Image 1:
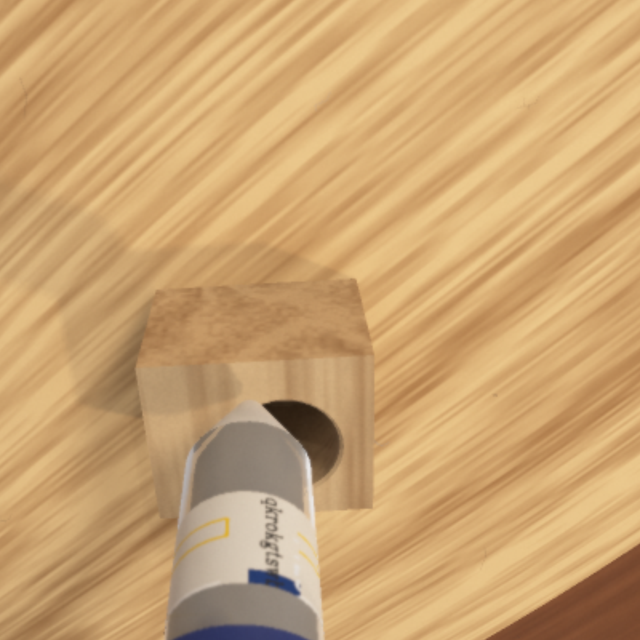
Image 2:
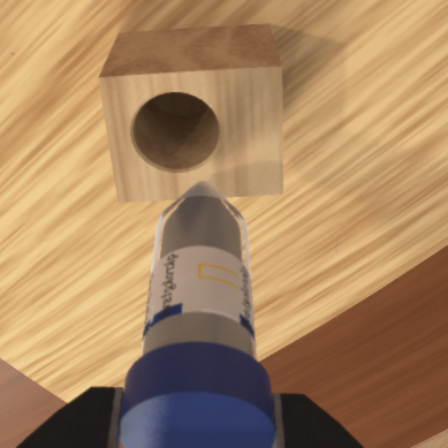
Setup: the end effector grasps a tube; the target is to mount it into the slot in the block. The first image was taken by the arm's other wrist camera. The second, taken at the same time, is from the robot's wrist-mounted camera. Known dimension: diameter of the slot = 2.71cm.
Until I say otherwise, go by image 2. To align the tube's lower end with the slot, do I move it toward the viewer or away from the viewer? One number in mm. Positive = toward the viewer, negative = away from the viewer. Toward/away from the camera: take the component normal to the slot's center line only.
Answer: 15.1
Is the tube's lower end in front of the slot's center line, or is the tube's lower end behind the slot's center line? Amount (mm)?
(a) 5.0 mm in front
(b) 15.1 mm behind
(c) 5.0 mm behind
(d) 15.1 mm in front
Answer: b
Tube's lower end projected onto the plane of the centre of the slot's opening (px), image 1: (250, 394)
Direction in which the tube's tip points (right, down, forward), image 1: [0.01, -0.47, 0.89]
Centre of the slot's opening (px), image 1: (284, 449)
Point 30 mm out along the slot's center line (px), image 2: (170, 184)
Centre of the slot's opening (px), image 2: (176, 133)
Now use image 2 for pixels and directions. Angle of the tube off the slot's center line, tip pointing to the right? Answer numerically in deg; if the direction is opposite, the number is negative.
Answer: 0.0
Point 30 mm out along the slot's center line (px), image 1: (287, 530)
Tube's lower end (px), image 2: (202, 189)
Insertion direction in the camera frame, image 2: [0.01, -0.47, 0.89]
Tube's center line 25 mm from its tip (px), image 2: (201, 237)
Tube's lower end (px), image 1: (249, 412)
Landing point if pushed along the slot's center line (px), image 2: (203, 176)
